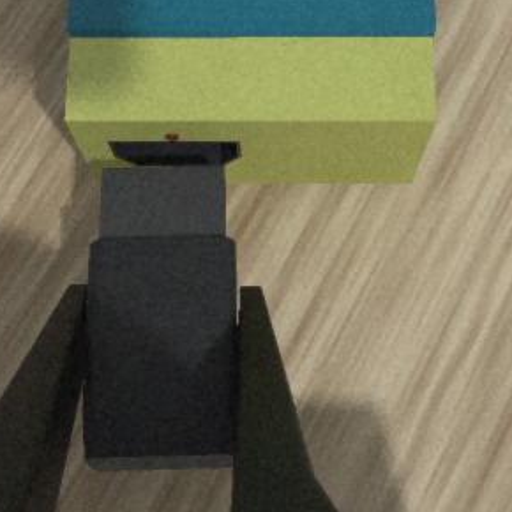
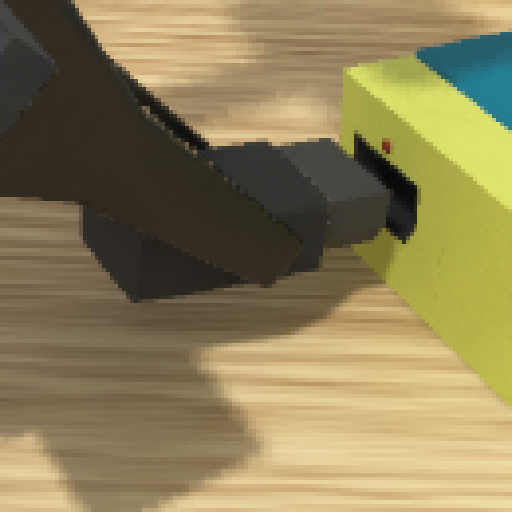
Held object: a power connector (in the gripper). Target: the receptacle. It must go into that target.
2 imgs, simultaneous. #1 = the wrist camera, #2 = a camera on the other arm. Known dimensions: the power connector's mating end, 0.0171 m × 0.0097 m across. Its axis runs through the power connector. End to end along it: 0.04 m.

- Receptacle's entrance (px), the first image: (177, 153)
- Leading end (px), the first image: (165, 179)
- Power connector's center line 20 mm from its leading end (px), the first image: (164, 315)
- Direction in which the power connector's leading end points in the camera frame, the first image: [-0.03, -0.91, 0.41]
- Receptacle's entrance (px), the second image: (384, 192)
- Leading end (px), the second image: (356, 192)
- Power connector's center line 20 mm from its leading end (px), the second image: (236, 213)
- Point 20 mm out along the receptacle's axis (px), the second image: (263, 221)
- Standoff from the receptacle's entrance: 0.0038 m
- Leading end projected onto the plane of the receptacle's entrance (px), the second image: (378, 187)
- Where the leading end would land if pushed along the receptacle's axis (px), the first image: (166, 154)

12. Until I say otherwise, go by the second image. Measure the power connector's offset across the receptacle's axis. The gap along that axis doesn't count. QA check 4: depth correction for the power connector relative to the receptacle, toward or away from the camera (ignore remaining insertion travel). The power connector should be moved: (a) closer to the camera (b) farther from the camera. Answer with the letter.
a

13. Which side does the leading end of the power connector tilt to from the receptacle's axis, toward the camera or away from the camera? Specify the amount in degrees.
4° away

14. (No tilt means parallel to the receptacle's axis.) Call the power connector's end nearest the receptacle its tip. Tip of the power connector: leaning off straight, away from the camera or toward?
Away

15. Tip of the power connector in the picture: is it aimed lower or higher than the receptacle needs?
lower

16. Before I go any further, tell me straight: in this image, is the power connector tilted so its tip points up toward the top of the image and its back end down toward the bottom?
No
